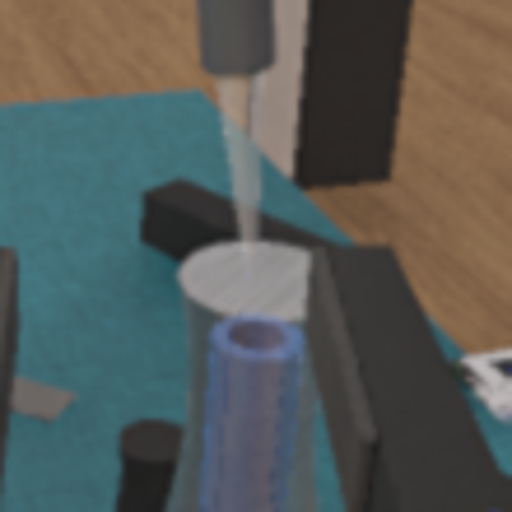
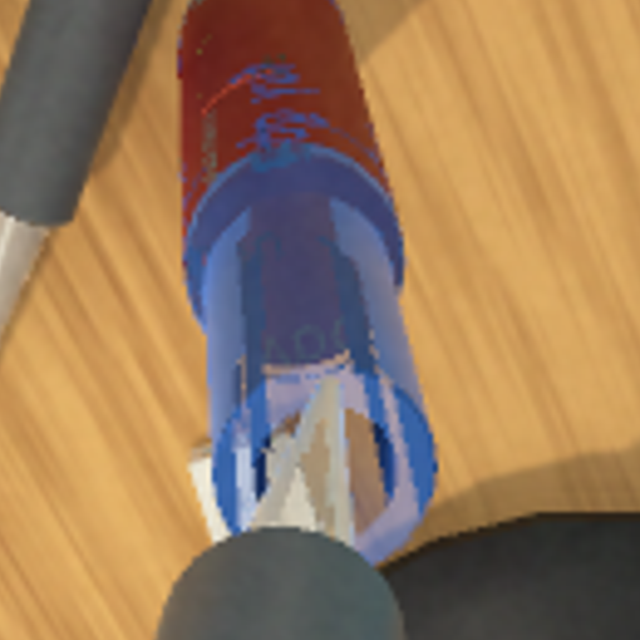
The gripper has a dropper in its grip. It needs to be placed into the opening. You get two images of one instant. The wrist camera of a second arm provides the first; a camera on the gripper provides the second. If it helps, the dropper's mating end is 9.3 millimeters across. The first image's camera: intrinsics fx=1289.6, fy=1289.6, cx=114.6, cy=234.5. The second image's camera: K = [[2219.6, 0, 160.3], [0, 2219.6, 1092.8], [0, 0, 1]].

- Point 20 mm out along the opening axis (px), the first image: [265, 244]
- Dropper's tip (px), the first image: [252, 277]
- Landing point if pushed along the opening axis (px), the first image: [249, 310]

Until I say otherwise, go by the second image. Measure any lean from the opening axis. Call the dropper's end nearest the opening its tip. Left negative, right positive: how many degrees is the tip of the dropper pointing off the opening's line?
7°

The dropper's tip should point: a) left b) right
a
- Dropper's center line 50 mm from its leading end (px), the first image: [237, 35]
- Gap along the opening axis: 7.6 mm
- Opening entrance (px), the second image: [324, 476]
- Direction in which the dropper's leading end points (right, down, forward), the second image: [0.12, -0.59, 0.80]
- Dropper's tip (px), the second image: [328, 389]

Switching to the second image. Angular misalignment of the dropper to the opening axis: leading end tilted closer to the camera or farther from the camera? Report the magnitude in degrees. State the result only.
Farther, 3°

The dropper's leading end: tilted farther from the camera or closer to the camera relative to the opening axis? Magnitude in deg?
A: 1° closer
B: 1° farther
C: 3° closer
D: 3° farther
D
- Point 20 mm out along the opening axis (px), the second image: [341, 586]
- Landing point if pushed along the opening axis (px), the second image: [323, 352]

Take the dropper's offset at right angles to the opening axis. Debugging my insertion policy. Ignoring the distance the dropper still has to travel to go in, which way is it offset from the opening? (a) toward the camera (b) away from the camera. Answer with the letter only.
a
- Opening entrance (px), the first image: [257, 335]
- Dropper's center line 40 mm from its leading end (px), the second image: [287, 610]
